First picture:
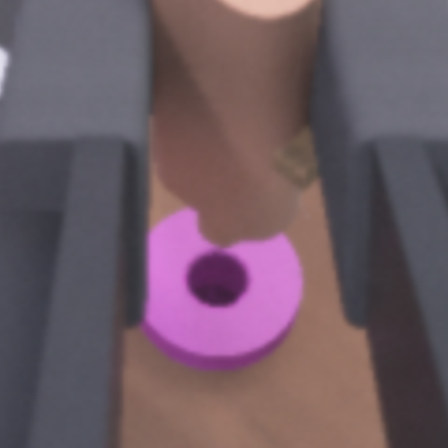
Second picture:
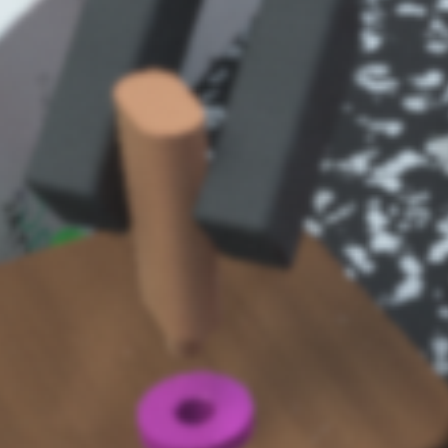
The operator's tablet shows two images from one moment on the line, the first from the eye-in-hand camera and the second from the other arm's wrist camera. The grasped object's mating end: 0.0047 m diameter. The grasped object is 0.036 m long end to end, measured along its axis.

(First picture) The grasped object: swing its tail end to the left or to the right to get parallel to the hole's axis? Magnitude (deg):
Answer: 2.4 degrees right

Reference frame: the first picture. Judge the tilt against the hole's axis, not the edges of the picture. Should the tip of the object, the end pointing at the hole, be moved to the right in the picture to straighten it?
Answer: No

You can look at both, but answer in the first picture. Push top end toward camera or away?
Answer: toward
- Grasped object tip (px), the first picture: (224, 224)
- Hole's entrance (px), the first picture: (217, 278)
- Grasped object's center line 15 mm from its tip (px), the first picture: (228, 123)
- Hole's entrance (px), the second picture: (194, 410)
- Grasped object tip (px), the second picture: (187, 347)
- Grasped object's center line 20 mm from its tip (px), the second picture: (172, 219)
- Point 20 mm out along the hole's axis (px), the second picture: (178, 286)
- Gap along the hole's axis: 10.3 mm
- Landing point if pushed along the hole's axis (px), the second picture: (195, 408)
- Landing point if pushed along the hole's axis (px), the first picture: (217, 280)
